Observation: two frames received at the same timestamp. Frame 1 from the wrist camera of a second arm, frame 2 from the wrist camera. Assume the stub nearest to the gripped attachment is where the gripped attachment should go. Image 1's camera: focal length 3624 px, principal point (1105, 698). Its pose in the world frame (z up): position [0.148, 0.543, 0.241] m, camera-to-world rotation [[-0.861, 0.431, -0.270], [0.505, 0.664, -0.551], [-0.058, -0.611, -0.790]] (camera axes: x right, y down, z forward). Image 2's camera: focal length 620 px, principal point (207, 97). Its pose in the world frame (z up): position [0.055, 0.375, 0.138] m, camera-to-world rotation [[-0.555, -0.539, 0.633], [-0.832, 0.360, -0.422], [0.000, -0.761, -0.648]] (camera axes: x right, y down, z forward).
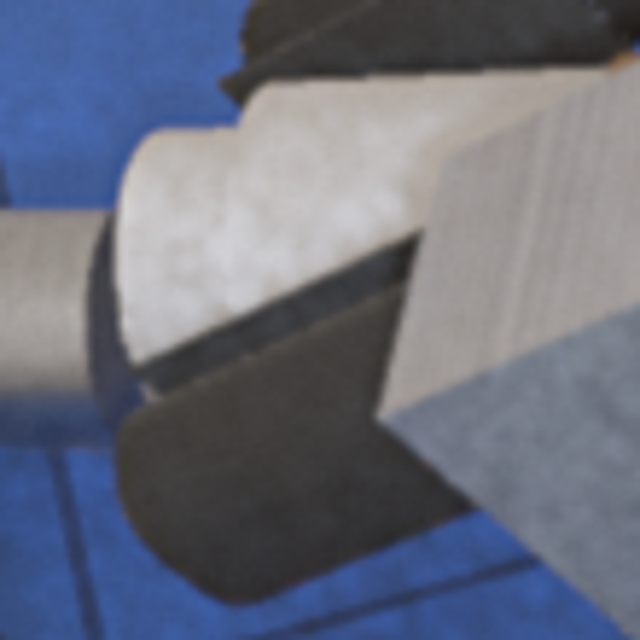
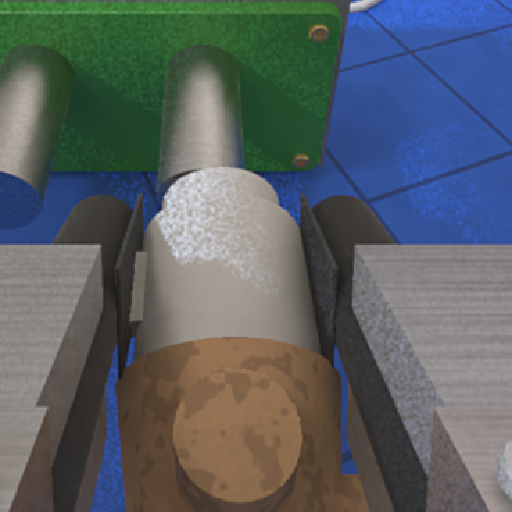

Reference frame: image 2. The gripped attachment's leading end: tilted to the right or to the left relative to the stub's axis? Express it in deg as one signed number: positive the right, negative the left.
-1

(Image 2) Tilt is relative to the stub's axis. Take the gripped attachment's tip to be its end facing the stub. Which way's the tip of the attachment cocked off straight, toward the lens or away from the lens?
Away

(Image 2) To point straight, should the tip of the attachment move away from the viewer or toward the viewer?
toward

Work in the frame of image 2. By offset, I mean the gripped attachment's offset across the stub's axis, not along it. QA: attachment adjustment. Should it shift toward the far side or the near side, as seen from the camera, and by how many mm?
Far side, 1.2 mm

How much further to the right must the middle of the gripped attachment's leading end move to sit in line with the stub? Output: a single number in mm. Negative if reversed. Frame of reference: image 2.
-3.8

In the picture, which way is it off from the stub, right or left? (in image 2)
right
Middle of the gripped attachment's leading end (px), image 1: (171, 282)
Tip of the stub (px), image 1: (127, 329)
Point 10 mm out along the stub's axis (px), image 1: (252, 330)
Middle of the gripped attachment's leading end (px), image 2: (220, 208)
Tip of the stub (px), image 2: (201, 200)
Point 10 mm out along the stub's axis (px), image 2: (201, 240)
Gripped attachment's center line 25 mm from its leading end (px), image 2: (225, 319)
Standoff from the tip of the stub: 3.0 mm
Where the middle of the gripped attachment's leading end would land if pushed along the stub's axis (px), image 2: (220, 196)
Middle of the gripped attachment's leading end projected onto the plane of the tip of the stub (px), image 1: (133, 282)

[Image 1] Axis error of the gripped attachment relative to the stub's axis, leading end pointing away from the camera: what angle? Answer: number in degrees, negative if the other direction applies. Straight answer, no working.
+1

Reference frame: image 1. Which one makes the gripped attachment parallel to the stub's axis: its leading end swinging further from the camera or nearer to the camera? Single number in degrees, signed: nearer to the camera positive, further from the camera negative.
+1
